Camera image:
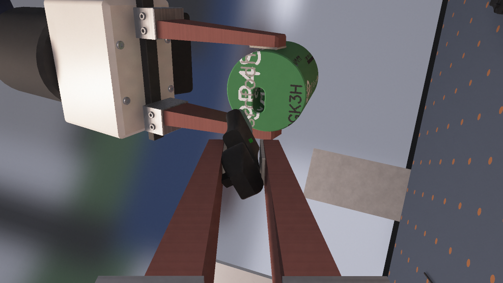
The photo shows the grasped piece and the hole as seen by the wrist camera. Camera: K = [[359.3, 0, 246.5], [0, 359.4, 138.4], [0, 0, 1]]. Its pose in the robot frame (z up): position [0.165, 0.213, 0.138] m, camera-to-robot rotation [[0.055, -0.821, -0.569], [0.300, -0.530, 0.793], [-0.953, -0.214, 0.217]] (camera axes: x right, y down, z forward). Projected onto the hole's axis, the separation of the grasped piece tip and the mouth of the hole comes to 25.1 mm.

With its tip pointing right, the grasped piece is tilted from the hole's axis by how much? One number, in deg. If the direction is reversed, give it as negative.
-18

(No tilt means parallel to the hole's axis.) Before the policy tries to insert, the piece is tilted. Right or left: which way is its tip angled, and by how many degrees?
Left, 18 degrees

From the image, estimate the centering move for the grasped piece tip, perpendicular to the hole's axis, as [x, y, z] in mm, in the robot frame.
[2.7, 0.6, 0.4]

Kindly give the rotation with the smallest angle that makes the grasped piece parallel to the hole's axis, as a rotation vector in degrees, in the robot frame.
[-18, -4, -1]

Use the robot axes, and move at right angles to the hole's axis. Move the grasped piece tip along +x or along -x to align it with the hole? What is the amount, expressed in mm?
+x, 2.7 mm

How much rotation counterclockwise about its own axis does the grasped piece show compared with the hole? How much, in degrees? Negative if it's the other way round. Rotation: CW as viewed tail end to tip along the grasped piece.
27

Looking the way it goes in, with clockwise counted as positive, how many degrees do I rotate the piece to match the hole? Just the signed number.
+27

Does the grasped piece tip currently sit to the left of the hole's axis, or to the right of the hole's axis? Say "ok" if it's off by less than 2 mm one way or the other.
ok

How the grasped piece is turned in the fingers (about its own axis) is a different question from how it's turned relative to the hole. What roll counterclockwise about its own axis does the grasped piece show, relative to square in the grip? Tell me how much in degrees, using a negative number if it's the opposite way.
27

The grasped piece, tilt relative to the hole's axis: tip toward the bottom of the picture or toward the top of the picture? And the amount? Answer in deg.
Up, 2 deg

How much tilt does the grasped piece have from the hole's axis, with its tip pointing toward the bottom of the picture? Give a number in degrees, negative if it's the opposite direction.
-2

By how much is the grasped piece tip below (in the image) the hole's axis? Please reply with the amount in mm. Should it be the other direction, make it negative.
2.7

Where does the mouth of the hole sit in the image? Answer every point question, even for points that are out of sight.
(258, 100)

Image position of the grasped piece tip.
(243, 120)

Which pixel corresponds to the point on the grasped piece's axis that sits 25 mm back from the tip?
(242, 143)

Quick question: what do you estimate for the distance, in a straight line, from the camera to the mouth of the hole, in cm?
18.2 cm

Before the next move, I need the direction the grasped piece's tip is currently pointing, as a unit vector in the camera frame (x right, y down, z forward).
[-0.01, -0.39, 0.92]

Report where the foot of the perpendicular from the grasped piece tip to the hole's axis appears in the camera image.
(242, 114)

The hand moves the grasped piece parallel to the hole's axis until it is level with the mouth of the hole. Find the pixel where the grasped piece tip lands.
(258, 105)

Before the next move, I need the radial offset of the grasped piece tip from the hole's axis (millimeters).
2.7 mm
